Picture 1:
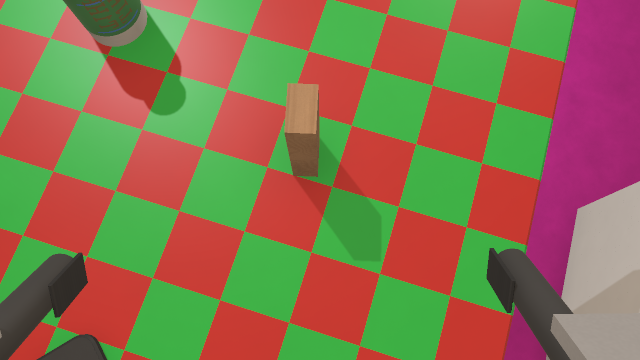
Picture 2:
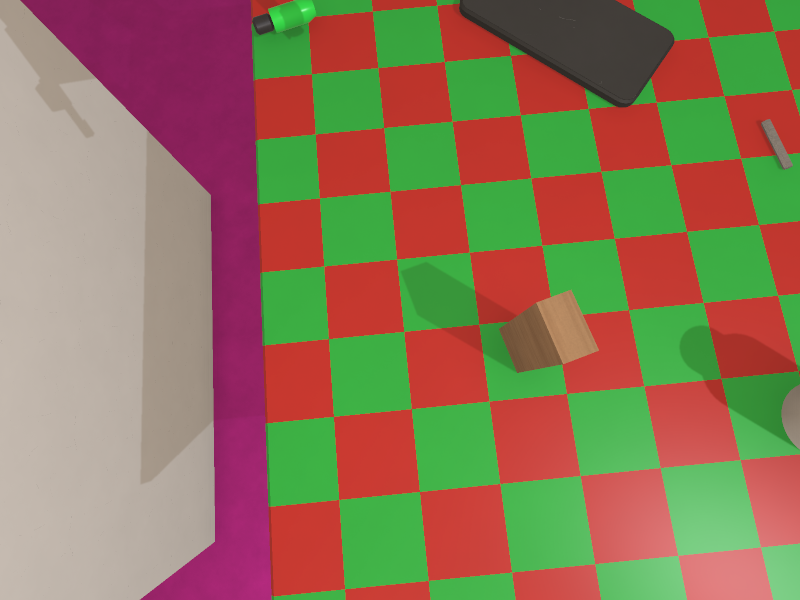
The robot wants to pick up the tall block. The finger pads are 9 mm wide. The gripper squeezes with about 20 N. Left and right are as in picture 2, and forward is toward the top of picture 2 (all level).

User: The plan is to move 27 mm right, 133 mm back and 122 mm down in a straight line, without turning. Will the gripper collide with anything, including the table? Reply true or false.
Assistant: false
